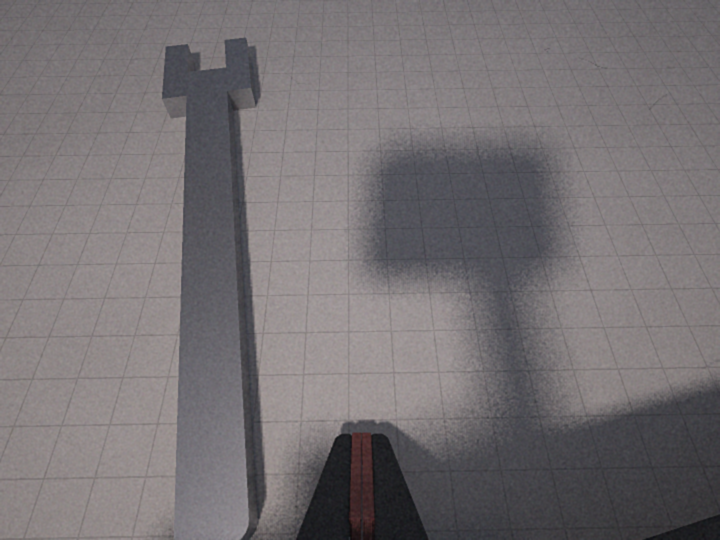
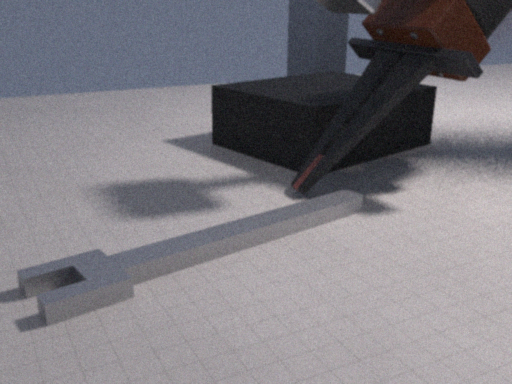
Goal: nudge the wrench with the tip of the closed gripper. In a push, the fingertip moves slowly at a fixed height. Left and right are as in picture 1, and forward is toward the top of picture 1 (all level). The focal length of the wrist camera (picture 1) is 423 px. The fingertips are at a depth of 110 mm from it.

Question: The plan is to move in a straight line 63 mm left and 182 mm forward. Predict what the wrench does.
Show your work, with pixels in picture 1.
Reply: The push goes from [361, 441] to [230, 42].
In picture 1, it goes mostly up.
The center of mass is at [212, 194].
The push's line passes right of the center of mass.
Pushing up, right of the center of mass, turns it counterclockwise.
Answer: It slides, and turns counterclockwise by about 10° (seen from above).

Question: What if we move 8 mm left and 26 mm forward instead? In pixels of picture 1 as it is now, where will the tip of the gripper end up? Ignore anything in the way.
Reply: [334, 347]
